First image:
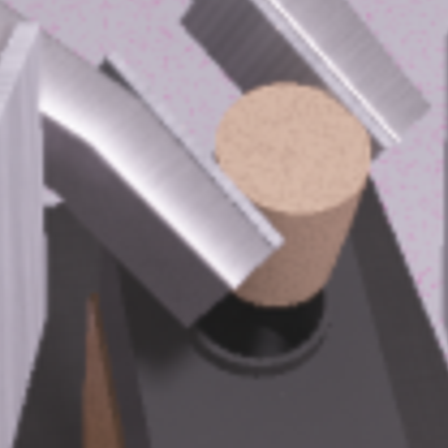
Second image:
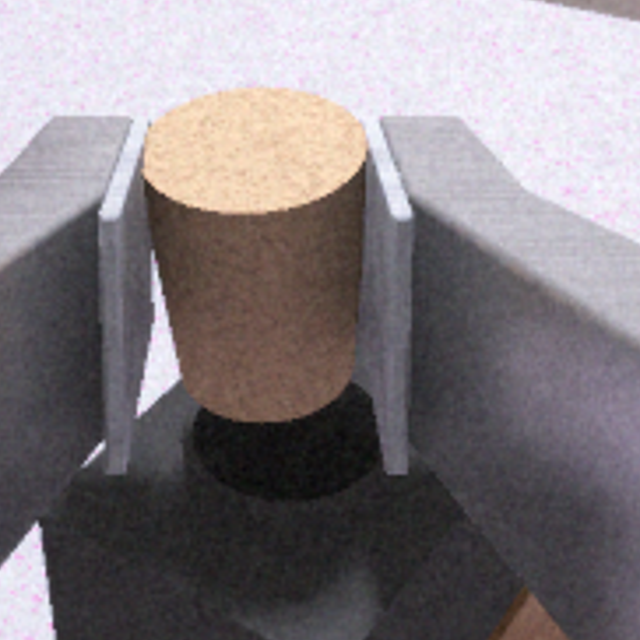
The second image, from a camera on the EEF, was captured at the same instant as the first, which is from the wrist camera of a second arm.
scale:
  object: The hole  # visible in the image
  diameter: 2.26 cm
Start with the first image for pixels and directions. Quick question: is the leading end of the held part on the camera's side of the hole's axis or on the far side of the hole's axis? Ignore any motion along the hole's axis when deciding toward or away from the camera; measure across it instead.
far side
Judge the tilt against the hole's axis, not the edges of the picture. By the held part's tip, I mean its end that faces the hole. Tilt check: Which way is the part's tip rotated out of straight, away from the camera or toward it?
The tip is rotated 1.9° toward the camera.
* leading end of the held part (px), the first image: [271, 252]
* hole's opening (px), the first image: [256, 296]
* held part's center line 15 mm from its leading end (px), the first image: [282, 199]
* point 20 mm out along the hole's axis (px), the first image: [268, 232]
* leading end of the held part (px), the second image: [266, 360]
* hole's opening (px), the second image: [289, 429]
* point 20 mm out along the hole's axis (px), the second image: [287, 293]
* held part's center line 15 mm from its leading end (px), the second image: [259, 254]
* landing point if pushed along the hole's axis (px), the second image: [268, 432]
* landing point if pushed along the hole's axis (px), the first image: [265, 286]
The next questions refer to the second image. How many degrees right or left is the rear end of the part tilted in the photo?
1.8° left.
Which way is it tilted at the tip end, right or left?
right
